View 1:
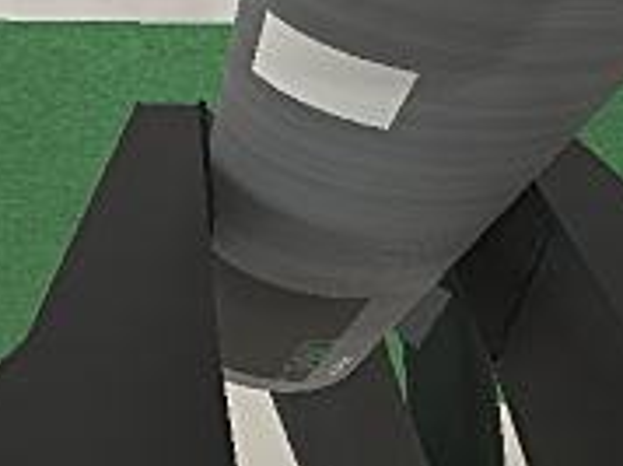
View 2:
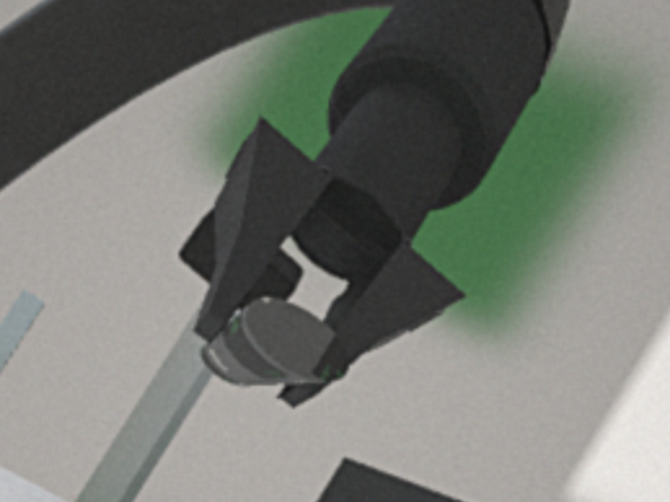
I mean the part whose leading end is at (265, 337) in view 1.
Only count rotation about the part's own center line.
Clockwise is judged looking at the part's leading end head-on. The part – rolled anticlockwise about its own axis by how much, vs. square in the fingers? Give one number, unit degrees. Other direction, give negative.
4
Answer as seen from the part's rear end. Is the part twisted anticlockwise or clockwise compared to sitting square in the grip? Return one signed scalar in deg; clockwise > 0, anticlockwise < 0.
4
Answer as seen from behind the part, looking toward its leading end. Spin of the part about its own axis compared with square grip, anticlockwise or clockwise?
Clockwise
